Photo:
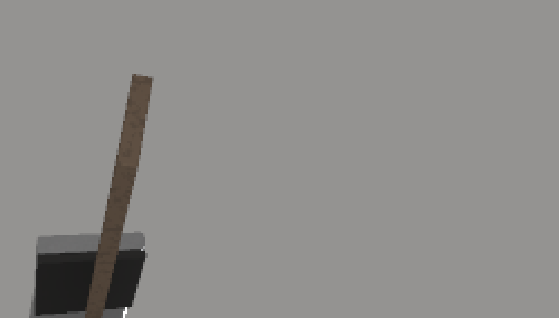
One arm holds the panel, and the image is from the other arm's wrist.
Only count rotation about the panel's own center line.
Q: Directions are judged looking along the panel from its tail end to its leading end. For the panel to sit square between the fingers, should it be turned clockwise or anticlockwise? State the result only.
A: clockwise

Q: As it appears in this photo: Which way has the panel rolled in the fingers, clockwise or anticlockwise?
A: clockwise

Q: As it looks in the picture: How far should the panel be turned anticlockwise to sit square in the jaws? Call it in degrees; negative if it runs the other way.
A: 11
